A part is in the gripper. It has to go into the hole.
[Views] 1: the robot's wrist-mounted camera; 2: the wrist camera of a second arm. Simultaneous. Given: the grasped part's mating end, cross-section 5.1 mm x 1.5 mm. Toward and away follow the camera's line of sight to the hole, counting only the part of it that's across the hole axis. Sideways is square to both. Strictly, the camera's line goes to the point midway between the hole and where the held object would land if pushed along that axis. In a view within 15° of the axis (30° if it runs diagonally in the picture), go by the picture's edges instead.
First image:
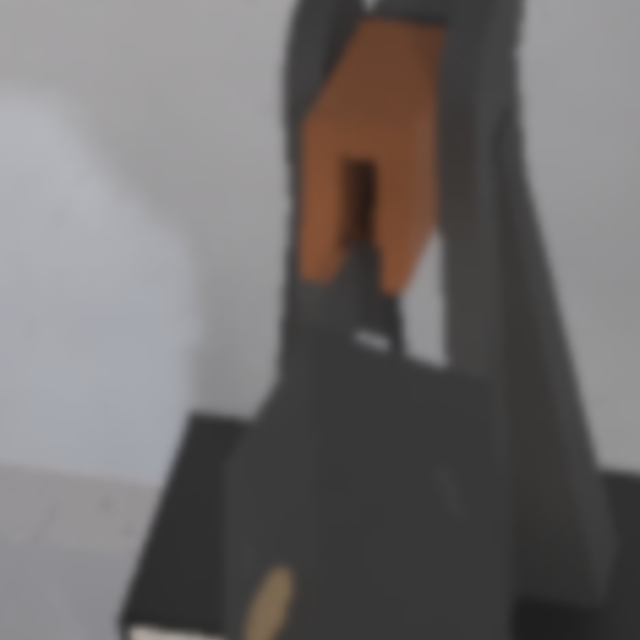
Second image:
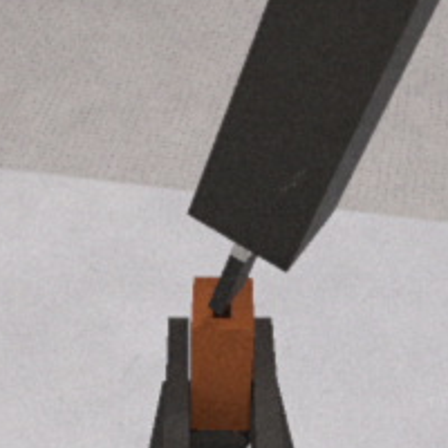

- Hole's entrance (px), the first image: (357, 207)
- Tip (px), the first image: (348, 274)
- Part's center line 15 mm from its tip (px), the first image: (357, 473)
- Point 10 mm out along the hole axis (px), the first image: (311, 298)
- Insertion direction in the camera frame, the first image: [0.26, -0.66, 0.71]
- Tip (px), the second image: (225, 297)
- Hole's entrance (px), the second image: (222, 302)
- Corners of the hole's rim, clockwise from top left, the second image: (213, 287), (232, 287), (232, 317), (212, 316)
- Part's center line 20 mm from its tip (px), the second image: (294, 140)
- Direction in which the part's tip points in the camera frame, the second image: [-0.27, 0.66, 0.70]
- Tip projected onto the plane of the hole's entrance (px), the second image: (224, 317)
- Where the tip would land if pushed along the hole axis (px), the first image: (358, 253)
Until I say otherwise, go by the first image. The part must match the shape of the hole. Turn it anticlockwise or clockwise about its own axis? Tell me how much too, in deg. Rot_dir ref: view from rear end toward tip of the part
Anticlockwise, 25°
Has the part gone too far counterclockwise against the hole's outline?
No
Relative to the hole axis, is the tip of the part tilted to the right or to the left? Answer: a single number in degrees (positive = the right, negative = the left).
-19
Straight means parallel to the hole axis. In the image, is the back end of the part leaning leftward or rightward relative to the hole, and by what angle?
Rightward, 19°
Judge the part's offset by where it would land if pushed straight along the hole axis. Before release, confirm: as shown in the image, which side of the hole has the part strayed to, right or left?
Right
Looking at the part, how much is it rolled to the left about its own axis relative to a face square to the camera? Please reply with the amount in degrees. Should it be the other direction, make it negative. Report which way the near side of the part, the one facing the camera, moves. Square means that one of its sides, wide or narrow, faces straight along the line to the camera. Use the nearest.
-27
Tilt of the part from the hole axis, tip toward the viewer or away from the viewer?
Toward
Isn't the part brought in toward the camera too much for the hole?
No
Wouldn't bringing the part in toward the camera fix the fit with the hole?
Yes
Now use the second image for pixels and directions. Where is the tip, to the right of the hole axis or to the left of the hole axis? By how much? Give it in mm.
Right, 0.2 mm
